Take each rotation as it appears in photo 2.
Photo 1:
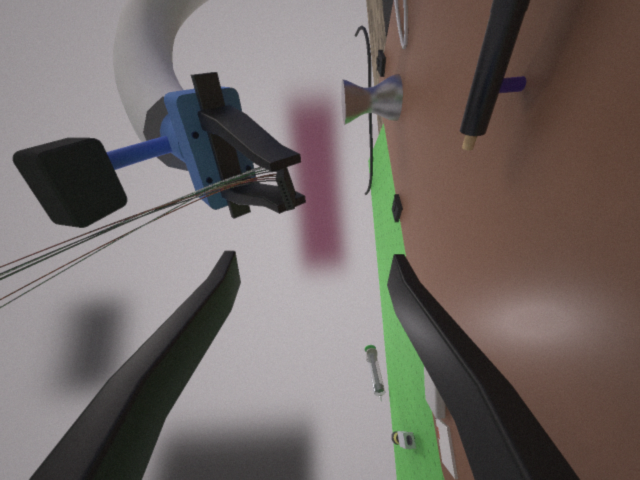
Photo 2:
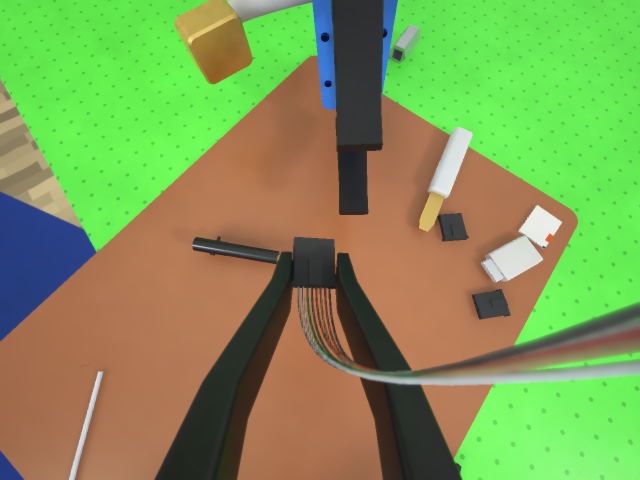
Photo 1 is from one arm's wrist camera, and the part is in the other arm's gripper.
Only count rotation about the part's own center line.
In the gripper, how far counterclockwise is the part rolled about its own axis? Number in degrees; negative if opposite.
-10

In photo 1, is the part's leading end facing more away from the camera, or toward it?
toward

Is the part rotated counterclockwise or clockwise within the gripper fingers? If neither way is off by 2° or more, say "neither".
clockwise
